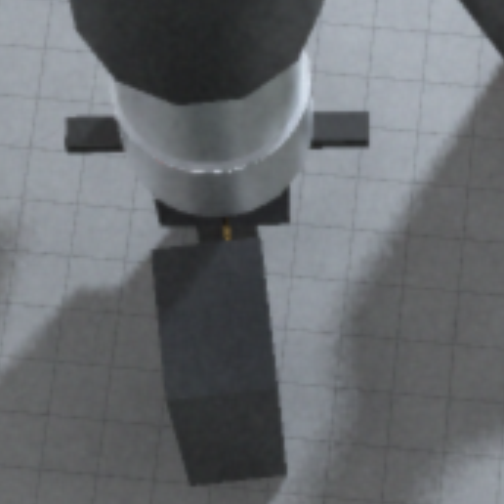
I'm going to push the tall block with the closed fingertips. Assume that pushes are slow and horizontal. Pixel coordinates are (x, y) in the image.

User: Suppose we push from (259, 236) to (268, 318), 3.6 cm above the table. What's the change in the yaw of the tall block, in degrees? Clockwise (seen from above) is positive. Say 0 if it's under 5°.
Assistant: 6

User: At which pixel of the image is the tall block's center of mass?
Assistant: (223, 369)

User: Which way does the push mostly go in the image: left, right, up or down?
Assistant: down
